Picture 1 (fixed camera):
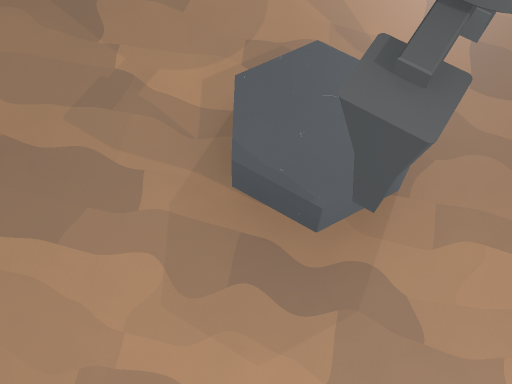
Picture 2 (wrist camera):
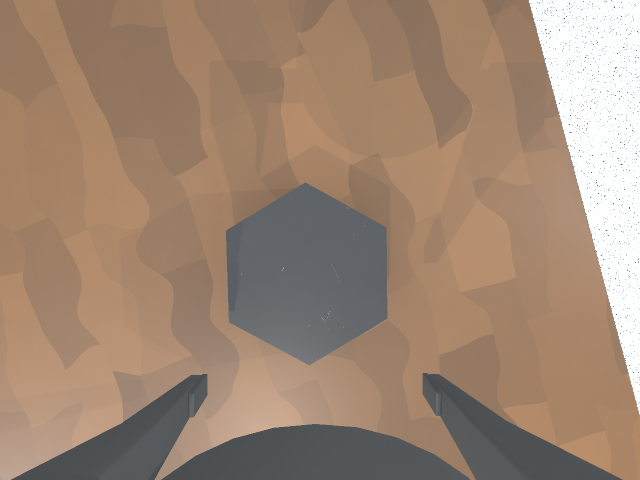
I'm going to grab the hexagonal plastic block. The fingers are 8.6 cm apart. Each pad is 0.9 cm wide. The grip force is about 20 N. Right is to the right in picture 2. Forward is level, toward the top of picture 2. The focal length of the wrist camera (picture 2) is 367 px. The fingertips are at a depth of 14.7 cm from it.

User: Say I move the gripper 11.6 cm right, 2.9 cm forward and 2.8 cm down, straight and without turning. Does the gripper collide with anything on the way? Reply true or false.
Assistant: false

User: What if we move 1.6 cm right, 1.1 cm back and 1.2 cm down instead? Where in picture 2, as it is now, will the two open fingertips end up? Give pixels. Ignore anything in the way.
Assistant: (252, 396) and (449, 395)

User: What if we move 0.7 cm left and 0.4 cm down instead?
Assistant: (193, 380) and (403, 379)

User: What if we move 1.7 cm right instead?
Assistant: (249, 383) and (463, 383)

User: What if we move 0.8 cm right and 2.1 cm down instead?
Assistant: (239, 363) and (427, 363)

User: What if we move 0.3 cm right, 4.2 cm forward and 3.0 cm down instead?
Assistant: (230, 268) and (410, 268)

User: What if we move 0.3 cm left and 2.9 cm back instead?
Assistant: (202, 455) and (414, 454)
